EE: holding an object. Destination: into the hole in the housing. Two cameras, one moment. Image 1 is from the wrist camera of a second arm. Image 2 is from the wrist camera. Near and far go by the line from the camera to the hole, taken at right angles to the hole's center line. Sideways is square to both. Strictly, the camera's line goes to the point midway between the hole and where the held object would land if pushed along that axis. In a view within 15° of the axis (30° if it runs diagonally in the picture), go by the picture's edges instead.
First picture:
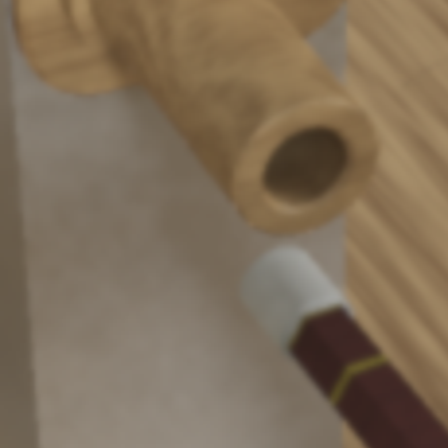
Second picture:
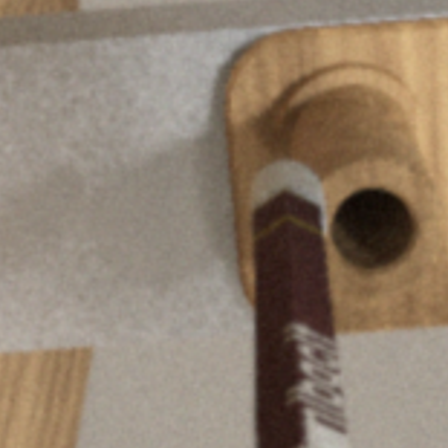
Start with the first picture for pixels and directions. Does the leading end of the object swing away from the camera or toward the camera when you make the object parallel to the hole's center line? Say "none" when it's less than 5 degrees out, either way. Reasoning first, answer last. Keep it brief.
Leading end at [271, 275]
20 mm back along its center line: [364, 387]
If it were straight, that would be at [356, 388]
The difference has a component of 3.8 px away from the camera
At about 6.9 px/mm, that's 3.8 / 6.9 = 0.6 mm
Its tail end leans asin(0.6 / 20) = 2° that way, so its leading end points toward the camera
So: none

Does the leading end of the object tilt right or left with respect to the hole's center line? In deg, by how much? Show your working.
Leading end at [271, 275]
20 mm back along its center line: [364, 387]
If it were straight, that would be at [356, 388]
The difference has a component of 6.7 px right
At about 10.18 px/mm, that's 6.7 / 10.18 = 0.7 mm
Its tail end leans asin(0.7 / 20) = 2° that way, so its leading end points left
So: left, 2 degrees

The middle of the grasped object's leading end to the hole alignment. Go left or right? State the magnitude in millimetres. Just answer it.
right, 9.6 mm

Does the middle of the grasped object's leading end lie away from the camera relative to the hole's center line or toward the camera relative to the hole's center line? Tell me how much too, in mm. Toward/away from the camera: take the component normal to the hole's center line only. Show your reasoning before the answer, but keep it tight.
The first picture: leading end at [271, 275], hole at [308, 169]
The second picture: leading end at [286, 194], hole at [372, 230]
Let g be the gap along the axis, d the offset away from the first picture's camera, and s the offset to the right in the first picture
s ≈ -9.6 mm
In the first picture it looks 6.1 mm out along the axis: 0.68 g + 0.73 d + 0.02 s = 6.1
In the second picture it looks -8.5 mm across the axis (right is positive): -0.95 d + 0.32 s = -8.5
Solving: g = 3.1 mm, d = 5.7 mm
So: away, 5.7 mm
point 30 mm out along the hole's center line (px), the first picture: [442, 337]
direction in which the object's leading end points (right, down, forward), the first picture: [-0.51, -0.53, 0.68]
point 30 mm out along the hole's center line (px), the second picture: [391, 313]
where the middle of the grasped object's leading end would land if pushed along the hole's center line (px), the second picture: [285, 187]
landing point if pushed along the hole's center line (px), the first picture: [259, 258]

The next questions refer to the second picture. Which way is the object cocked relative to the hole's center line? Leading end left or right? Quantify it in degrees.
right, 1 degree
